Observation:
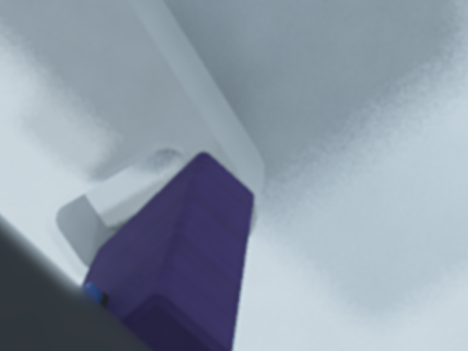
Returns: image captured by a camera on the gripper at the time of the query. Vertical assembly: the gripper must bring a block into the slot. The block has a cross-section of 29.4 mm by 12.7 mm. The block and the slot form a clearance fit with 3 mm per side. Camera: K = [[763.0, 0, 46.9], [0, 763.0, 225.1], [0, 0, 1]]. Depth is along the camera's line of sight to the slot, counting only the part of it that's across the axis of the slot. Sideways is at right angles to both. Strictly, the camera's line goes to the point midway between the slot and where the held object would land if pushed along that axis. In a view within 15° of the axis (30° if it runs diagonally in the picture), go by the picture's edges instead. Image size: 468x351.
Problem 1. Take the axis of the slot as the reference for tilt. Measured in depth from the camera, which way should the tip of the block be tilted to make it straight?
Away from the camera
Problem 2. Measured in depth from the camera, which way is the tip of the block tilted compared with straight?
Toward the camera
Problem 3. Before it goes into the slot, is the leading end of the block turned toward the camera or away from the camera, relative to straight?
toward
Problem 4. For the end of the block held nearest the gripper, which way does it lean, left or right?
right
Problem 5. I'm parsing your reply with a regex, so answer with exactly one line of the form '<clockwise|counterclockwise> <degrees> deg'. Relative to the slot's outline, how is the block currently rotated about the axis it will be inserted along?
counterclockwise 14.7 deg
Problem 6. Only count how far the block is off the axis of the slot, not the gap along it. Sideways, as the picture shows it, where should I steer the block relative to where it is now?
Further left
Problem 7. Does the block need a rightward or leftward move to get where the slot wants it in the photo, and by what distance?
Leftward, 9 mm
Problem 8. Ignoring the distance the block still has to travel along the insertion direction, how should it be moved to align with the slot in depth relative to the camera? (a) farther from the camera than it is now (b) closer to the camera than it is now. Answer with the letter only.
a
